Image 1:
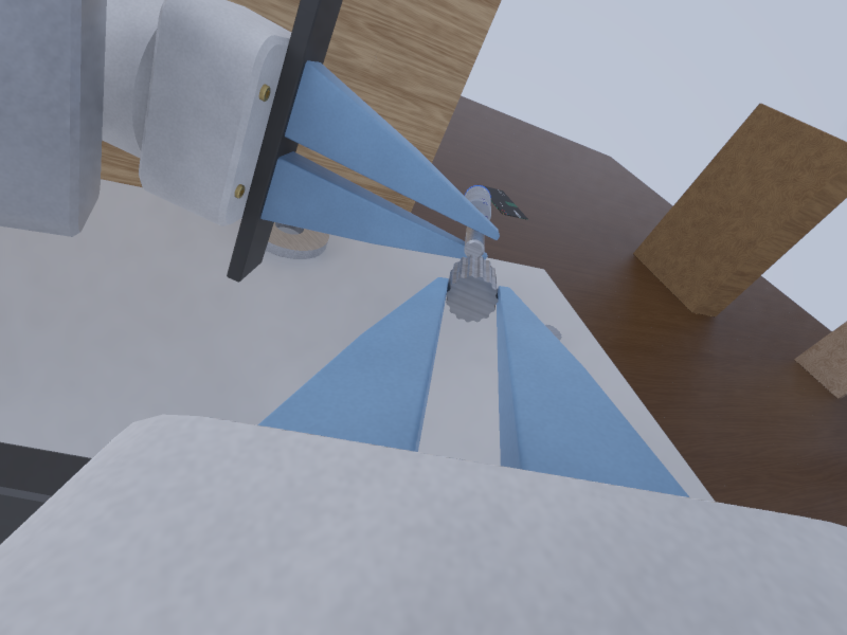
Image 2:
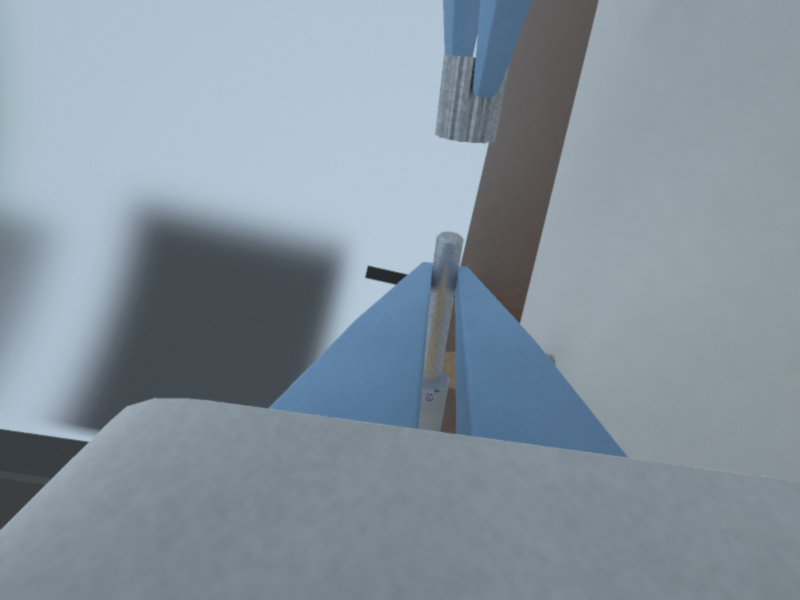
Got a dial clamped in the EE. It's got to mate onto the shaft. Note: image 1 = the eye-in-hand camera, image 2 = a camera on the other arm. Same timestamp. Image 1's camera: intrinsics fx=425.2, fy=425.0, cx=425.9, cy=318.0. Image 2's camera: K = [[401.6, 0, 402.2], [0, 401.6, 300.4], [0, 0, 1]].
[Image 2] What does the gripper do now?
It's lined up and straight, so slide it straight on.
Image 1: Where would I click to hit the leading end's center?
[472, 276]
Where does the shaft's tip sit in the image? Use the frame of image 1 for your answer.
[474, 250]
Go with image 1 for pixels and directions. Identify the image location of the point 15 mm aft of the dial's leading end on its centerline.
[471, 296]
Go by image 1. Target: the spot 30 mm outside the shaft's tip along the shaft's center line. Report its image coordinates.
[472, 281]
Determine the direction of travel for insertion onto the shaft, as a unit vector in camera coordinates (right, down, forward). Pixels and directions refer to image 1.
[0.12, -0.47, 0.87]
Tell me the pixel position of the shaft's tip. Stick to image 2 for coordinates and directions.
[450, 235]
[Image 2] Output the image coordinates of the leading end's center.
[464, 137]
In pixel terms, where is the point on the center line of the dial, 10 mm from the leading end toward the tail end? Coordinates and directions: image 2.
[471, 92]
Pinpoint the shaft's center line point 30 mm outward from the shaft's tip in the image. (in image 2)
[467, 120]
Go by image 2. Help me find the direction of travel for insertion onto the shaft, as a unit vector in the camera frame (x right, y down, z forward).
[-0.08, 0.85, 0.52]
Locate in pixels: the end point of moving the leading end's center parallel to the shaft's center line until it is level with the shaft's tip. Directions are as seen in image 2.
[450, 235]
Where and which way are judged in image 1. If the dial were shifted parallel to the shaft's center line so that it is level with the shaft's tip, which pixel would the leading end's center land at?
[474, 250]
